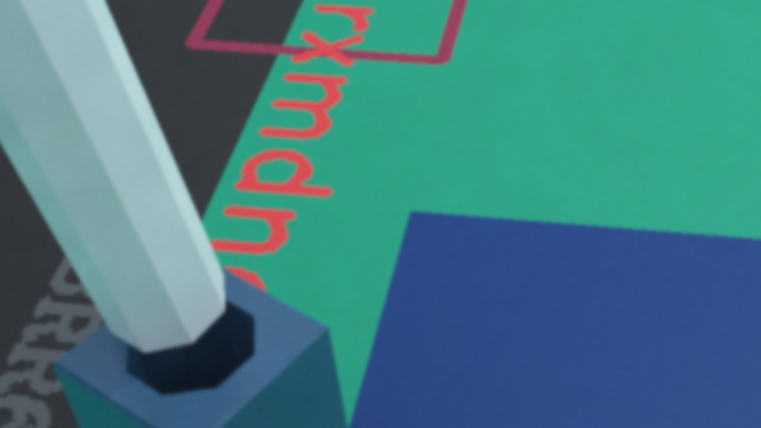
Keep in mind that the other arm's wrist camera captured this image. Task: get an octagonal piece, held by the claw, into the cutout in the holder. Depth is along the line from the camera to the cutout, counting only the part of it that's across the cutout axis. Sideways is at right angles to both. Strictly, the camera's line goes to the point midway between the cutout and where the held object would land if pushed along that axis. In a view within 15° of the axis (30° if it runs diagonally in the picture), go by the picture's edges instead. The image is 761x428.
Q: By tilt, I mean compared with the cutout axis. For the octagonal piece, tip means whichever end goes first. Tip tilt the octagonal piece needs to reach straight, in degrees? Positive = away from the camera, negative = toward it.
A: -3°
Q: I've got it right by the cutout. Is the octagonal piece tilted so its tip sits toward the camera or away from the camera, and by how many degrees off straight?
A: Tip away from the camera, 3°
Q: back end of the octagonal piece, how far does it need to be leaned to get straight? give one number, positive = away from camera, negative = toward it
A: +3°
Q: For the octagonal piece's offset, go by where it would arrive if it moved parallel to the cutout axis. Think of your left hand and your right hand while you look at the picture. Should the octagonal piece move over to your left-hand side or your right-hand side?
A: It should move over to the right-hand side.
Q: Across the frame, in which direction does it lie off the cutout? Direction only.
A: left
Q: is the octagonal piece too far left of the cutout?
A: yes
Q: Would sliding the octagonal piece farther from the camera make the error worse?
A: Yes
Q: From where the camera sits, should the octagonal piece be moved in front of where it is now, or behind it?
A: in front
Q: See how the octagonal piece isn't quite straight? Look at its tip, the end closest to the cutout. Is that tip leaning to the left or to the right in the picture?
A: Right
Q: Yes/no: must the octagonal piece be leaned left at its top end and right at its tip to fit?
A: no
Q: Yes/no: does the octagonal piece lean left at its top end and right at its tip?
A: yes
